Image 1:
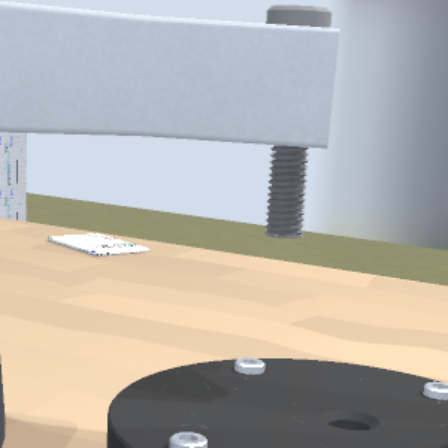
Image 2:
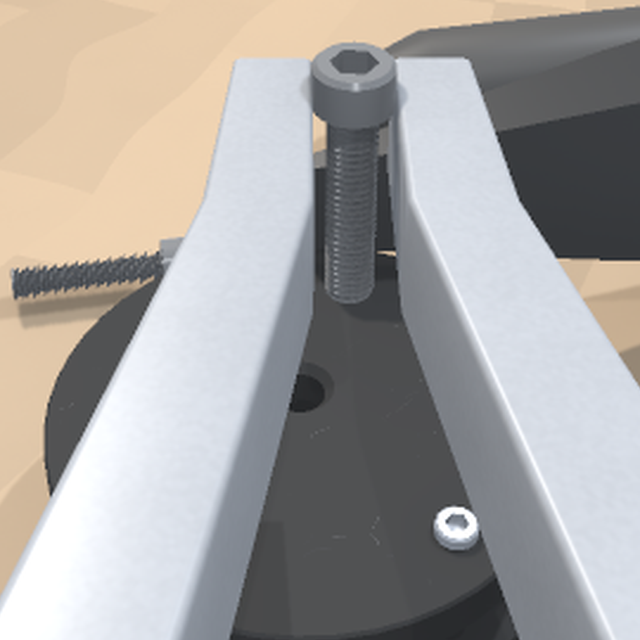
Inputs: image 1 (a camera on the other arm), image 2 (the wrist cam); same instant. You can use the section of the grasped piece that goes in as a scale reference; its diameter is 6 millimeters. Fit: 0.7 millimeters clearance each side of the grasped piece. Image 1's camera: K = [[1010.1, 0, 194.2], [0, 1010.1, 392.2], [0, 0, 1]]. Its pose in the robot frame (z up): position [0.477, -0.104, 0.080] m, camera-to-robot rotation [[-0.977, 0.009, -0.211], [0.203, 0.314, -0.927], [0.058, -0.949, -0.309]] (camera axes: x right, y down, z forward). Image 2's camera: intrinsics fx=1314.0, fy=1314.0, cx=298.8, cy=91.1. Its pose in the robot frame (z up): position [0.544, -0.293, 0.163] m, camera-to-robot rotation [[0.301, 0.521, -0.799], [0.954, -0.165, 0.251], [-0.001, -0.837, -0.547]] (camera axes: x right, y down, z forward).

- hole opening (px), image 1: (350, 419)
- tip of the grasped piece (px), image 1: (283, 235)
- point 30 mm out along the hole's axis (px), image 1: (370, 239)
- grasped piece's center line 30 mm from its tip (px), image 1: (298, 26)
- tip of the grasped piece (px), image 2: (348, 287)
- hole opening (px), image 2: (299, 386)
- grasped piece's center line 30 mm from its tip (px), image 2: (353, 81)
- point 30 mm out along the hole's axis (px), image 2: (299, 221)
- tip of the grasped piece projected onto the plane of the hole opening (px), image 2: (344, 461)
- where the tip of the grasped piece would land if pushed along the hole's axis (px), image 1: (267, 424)

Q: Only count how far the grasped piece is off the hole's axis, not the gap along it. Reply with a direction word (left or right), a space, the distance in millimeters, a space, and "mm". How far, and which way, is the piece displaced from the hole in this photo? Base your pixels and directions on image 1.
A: left 13.3 mm

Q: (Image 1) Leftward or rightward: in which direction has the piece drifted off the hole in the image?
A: Leftward

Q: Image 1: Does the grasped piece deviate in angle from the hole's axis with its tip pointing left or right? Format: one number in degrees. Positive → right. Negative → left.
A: 0.9

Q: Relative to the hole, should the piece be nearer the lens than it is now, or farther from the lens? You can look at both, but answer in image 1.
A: Farther

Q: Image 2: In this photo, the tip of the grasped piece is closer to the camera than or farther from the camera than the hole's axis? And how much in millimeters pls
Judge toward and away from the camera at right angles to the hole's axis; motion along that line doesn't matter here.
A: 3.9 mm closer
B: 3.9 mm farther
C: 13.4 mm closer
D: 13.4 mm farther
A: C
